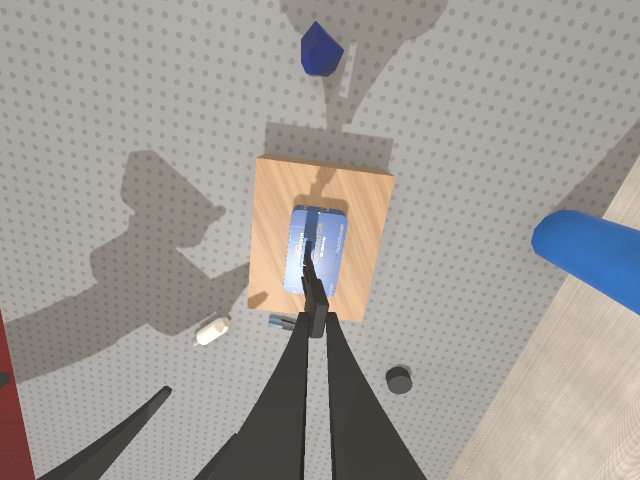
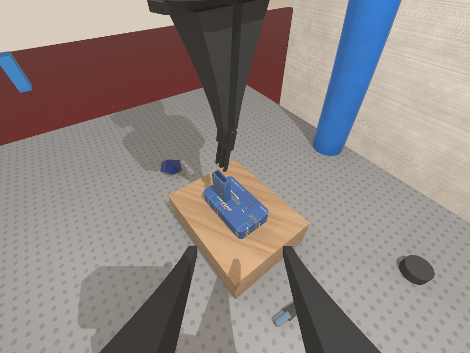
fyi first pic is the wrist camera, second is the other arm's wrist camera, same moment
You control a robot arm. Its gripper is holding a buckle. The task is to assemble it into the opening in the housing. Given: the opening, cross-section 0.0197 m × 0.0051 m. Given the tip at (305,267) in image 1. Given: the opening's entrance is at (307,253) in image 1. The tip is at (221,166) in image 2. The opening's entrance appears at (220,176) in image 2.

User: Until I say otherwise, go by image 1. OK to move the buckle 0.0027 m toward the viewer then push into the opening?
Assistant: Not yet. Tilt the buckle's tail end 10° to the left and 3° toward the viewer, pivoting on its tip. Then make that move, and push it straight in.

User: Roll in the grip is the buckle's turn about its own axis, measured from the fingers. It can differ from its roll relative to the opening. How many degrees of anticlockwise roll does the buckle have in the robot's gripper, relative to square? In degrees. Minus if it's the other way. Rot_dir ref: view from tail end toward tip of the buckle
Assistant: -9

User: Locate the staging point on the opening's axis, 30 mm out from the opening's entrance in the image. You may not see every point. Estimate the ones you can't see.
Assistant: (306,273)

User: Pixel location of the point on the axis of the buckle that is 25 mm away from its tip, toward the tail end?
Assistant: (311,290)

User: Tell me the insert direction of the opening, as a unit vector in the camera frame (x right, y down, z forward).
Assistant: [0.02, -0.33, 0.94]

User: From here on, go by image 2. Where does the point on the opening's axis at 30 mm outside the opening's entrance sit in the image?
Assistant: (219,157)

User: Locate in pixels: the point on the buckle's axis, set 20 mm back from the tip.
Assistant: (223,152)

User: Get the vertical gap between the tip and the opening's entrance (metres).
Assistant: 0.0180 m

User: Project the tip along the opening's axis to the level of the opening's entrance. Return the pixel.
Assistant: (221,178)

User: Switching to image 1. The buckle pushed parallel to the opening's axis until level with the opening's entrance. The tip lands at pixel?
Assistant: (306,256)
